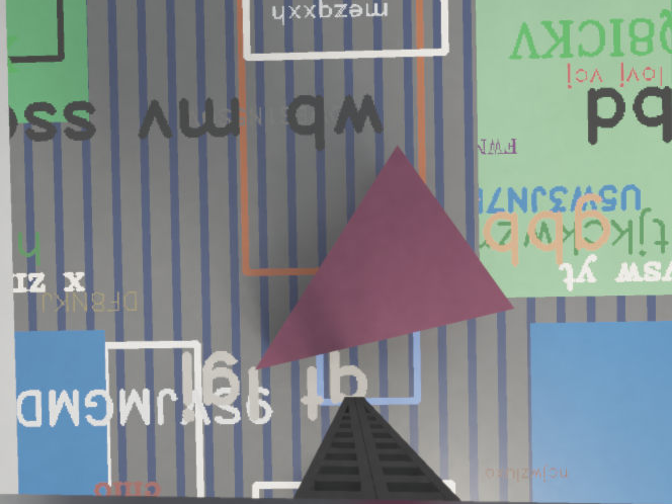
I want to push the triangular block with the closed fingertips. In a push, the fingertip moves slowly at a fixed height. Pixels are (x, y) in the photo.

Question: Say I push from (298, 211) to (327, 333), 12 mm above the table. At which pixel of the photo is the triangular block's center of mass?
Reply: (381, 274)

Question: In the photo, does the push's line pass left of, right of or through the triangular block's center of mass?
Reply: Left of it

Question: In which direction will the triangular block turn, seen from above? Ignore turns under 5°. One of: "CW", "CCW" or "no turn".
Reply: CCW
